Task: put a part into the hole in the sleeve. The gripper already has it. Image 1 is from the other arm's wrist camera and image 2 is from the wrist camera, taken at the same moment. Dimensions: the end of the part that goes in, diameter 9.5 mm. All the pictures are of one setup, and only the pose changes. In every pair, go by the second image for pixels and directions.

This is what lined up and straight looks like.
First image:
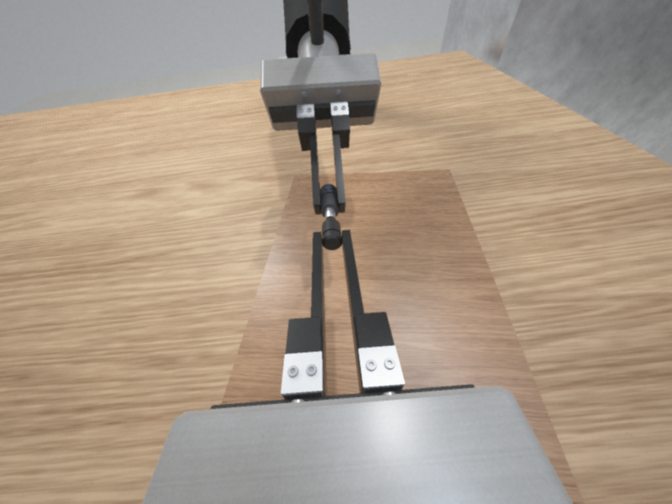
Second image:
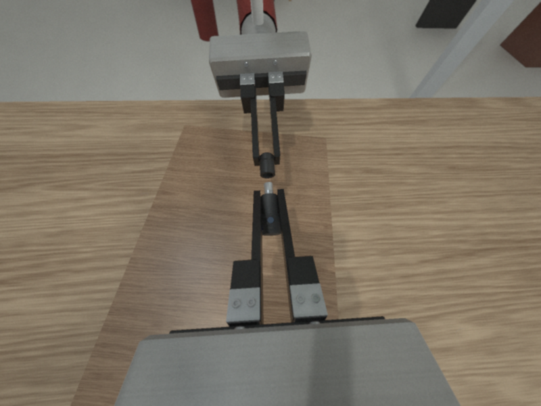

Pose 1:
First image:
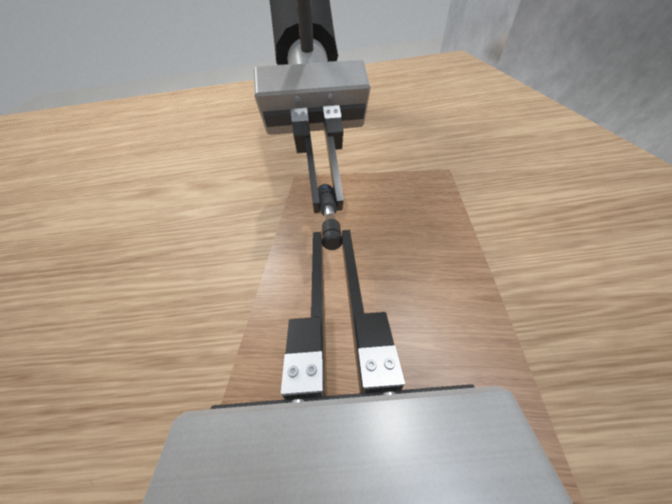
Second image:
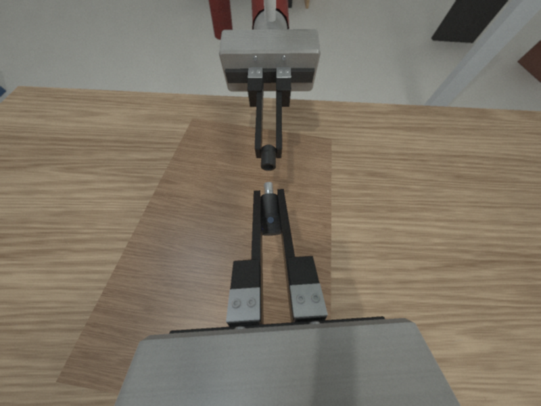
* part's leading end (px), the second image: (268, 183)
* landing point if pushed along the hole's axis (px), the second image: (268, 168)
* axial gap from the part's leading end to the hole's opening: 17.6 mm
